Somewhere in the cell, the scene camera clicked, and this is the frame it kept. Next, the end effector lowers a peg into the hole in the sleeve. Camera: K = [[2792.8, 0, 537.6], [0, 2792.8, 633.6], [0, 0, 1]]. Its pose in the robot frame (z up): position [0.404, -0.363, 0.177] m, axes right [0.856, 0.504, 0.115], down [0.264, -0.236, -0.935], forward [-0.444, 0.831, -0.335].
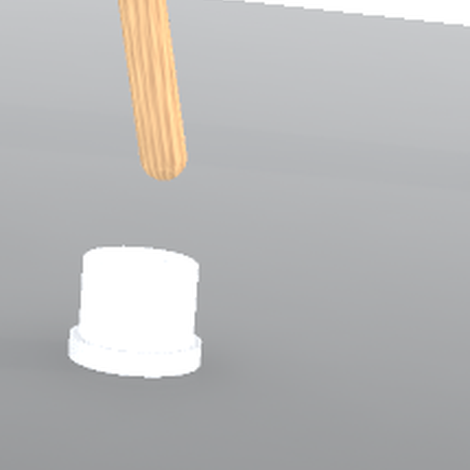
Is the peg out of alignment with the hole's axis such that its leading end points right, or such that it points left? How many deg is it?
right, 12°
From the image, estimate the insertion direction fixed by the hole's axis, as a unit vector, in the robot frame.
[0.00, 0.00, -1.00]
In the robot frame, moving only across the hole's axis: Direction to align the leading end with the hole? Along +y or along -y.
-y
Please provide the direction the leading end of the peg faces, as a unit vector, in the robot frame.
[0.18, 0.10, -0.98]
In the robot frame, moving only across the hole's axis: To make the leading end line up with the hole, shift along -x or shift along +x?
+x
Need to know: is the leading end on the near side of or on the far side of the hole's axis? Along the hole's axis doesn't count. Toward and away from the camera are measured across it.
far side
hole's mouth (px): (141, 259)
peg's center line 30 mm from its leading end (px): (148, 46)
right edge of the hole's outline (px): (167, 261)
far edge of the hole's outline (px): (141, 253)
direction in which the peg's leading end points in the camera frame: [0.09, 0.94, 0.33]
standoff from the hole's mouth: 15 mm
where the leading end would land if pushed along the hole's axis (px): (161, 246)
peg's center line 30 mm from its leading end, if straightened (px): (175, 46)
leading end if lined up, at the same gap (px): (145, 191)
